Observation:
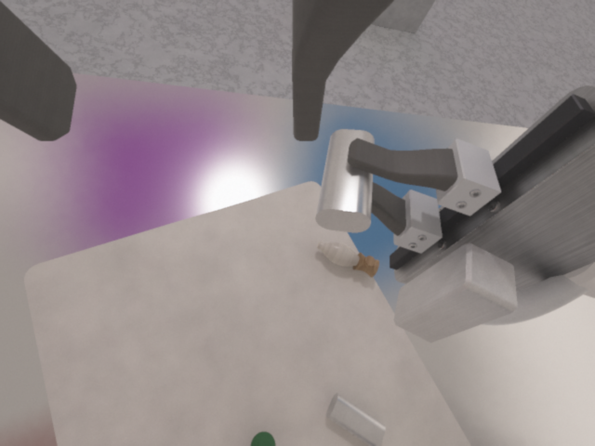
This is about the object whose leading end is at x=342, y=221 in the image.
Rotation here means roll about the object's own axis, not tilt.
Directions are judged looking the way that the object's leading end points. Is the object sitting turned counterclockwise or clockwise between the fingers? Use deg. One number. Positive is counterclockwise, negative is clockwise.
-19
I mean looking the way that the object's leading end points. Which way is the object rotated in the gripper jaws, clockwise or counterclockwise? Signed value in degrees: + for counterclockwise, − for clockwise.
-19
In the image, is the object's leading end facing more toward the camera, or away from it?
toward
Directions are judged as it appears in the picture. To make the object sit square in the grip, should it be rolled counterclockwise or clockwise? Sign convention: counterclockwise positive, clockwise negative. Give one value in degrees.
-19
